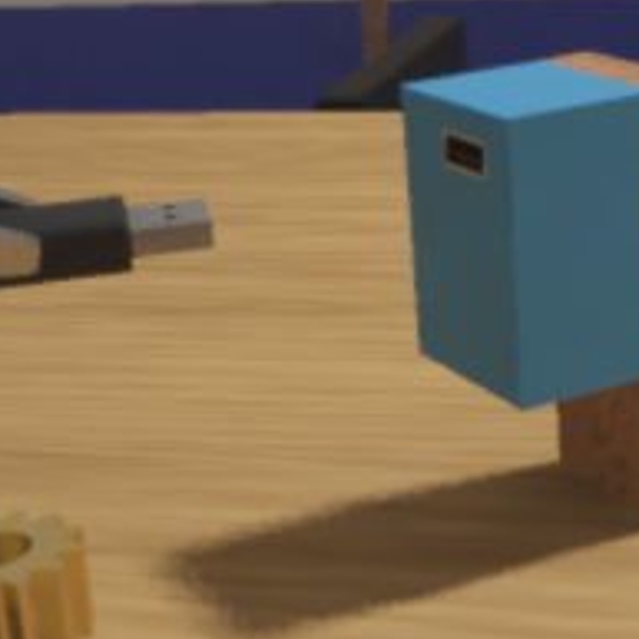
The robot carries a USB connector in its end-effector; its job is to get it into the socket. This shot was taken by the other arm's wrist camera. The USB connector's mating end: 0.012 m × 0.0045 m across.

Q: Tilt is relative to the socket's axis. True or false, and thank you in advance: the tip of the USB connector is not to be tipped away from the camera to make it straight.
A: False

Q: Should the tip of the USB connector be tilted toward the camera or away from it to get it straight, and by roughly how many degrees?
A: Away from the camera, 17°

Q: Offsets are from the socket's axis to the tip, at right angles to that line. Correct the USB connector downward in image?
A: No

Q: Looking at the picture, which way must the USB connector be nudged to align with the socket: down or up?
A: Up

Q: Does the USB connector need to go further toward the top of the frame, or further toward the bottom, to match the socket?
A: Further toward the top

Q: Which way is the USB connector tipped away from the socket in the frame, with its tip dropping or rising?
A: dropping

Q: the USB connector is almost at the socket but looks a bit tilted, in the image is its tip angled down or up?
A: its tip is angled down.

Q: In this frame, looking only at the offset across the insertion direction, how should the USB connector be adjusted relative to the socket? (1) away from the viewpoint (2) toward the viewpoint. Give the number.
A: 1

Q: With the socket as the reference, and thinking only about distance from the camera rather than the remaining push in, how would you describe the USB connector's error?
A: Closer to the camera than the target
